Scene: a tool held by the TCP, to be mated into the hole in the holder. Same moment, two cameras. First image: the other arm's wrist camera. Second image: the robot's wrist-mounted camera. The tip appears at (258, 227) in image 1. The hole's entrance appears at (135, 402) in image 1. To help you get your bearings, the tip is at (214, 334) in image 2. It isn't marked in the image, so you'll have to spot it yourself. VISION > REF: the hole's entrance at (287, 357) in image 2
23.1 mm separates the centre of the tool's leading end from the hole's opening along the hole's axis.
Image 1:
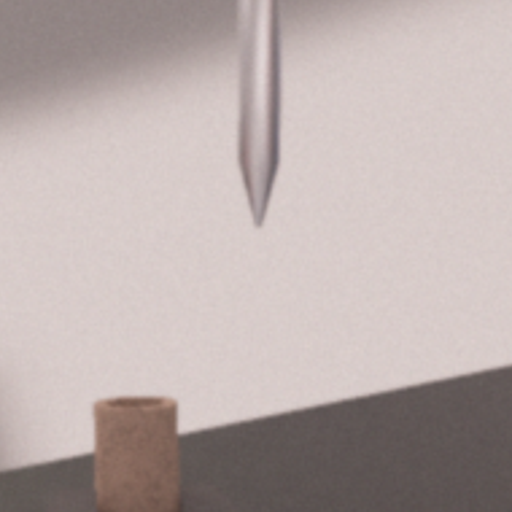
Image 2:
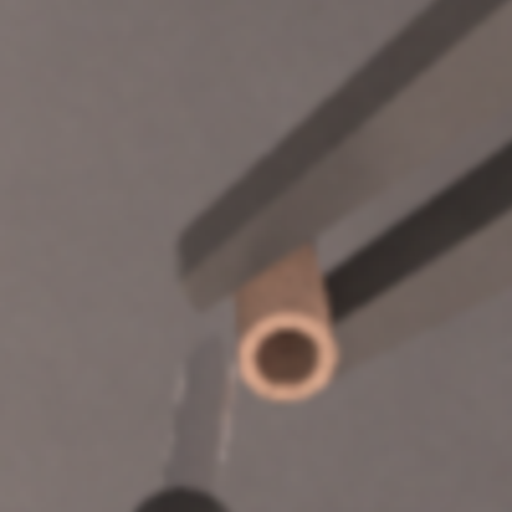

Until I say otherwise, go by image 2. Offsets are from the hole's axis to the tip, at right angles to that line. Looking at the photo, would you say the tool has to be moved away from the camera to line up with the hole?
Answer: Yes

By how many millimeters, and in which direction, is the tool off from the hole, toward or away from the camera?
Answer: 15.0 mm toward the camera

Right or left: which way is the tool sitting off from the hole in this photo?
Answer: left

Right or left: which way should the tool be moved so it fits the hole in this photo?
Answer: right

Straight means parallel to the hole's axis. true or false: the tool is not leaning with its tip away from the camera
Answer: true

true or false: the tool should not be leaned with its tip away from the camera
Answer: false

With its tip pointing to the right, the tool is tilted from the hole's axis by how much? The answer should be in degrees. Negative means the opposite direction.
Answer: 6

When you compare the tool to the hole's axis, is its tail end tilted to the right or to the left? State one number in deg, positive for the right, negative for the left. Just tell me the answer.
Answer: -6
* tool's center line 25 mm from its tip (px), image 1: (259, 32)
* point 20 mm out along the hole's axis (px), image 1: (131, 255)
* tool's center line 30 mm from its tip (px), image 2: (191, 478)
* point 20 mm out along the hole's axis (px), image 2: (297, 434)
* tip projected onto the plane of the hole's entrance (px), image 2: (209, 252)
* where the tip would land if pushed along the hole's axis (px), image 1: (259, 398)

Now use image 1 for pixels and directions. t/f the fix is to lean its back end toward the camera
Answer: true

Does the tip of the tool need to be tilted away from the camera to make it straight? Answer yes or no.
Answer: yes
